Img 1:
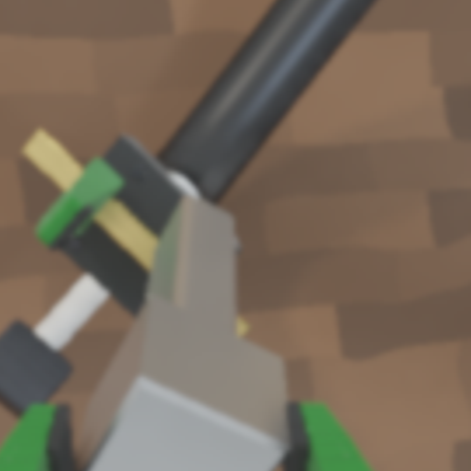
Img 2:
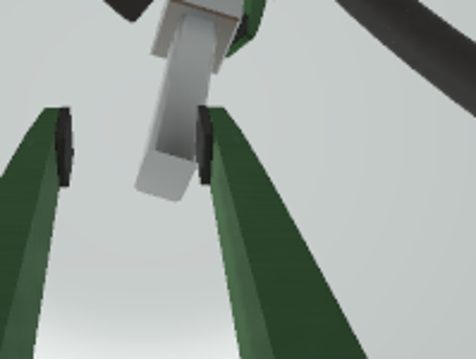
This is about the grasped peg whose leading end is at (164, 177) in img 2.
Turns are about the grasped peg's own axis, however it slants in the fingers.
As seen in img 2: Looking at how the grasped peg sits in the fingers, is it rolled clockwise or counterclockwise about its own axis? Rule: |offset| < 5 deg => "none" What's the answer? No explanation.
counterclockwise
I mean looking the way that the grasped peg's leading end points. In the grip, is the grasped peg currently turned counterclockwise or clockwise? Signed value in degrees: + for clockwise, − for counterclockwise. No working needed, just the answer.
+28
